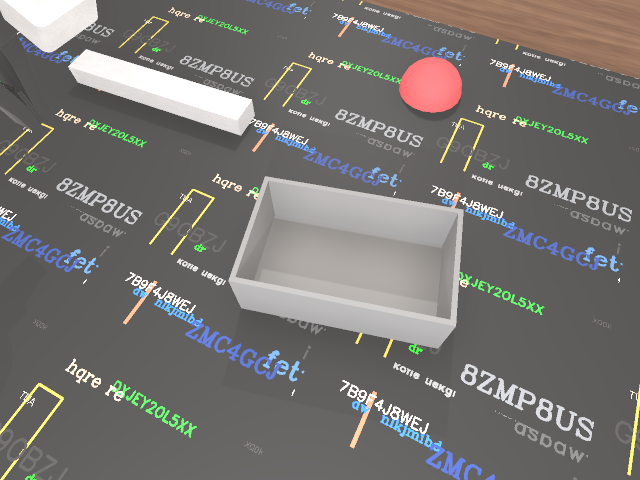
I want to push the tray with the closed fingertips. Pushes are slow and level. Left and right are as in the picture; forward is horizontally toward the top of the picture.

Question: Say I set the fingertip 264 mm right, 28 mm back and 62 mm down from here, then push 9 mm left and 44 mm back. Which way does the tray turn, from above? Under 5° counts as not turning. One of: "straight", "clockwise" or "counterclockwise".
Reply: straight
